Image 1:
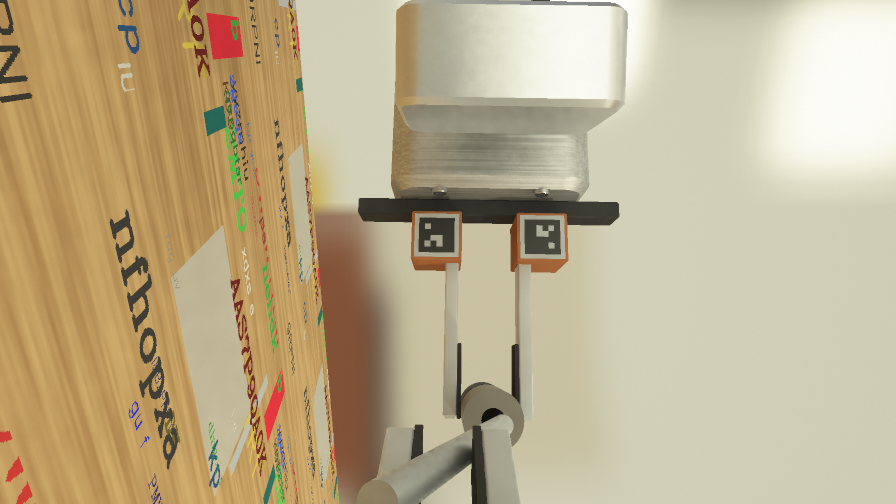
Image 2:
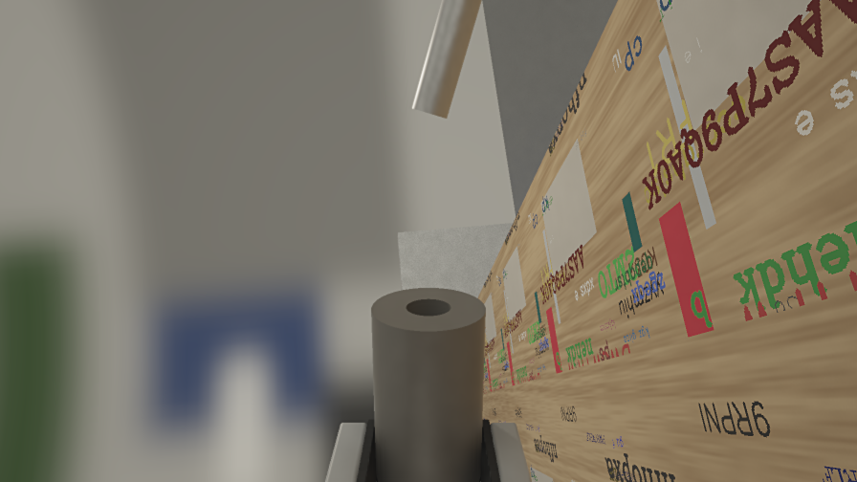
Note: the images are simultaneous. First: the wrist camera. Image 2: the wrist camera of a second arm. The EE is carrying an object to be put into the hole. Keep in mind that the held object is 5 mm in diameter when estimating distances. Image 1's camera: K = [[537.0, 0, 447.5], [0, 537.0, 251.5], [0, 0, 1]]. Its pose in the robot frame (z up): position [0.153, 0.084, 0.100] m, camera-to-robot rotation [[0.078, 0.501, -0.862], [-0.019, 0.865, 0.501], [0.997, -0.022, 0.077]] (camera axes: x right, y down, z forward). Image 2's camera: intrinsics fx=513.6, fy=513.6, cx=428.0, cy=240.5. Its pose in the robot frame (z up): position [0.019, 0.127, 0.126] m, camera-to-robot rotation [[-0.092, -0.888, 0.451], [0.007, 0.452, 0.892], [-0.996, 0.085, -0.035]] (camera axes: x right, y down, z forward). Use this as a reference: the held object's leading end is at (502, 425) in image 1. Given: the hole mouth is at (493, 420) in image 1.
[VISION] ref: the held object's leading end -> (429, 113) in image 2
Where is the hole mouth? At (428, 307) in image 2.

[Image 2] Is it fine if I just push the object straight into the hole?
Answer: No. Swing the object's rear end 16° left, pivoting on its leading end. Shift the object 1.9 mm away from the camera. Then slide it straight in.

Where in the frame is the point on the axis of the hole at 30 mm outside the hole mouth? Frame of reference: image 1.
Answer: (503, 434)

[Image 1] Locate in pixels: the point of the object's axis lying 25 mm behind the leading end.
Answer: (477, 441)

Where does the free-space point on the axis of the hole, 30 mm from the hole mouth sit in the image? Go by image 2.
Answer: (428, 106)

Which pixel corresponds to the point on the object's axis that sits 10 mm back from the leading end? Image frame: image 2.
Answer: (450, 38)

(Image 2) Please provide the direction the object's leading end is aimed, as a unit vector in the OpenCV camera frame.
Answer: [-0.28, 0.93, 0.23]

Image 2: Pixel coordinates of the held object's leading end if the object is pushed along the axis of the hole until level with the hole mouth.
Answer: (429, 311)

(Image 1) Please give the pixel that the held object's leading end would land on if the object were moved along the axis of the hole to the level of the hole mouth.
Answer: (492, 413)

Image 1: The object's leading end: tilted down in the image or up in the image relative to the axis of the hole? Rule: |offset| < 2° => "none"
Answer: none

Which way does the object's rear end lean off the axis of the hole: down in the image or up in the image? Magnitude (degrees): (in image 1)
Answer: 0°

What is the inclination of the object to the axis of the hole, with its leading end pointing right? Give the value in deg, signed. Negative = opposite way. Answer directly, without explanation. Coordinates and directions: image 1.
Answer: +16
